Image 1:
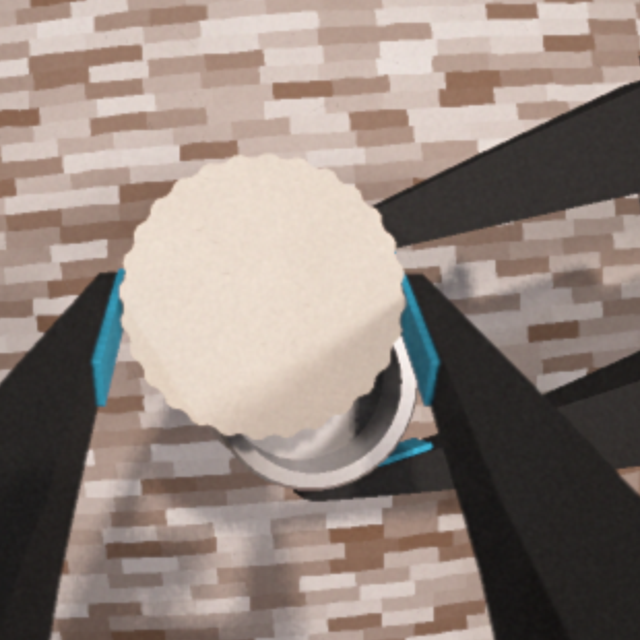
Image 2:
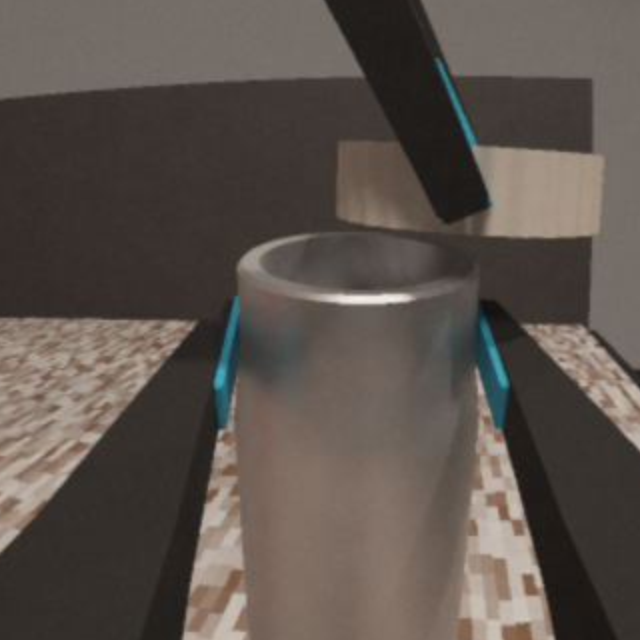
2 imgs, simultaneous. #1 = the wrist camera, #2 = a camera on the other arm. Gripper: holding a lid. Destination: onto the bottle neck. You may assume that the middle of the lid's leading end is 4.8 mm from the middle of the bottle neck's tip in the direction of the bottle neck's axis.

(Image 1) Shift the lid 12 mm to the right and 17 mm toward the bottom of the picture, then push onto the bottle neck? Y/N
No. Swing the lid's back end 8 degrees to the right, pivoting on its leading end. Then make that move, and push it straight on.
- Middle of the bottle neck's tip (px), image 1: (318, 387)
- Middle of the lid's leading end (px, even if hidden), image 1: (260, 294)
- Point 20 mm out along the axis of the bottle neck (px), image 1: (347, 404)
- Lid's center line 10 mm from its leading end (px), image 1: (262, 296)
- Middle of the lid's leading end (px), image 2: (467, 221)
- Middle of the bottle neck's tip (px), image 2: (358, 259)
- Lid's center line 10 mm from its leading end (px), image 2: (470, 164)
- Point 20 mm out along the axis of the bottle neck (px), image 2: (359, 140)
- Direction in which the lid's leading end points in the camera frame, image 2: [-0.03, 0.98, 0.20]
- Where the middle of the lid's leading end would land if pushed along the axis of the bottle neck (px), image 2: (466, 247)
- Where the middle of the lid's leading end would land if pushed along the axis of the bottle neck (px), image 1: (256, 293)
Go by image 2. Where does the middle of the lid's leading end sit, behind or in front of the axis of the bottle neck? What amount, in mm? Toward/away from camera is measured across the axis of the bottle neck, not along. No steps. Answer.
10 mm behind
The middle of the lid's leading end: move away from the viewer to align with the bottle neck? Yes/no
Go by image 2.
No
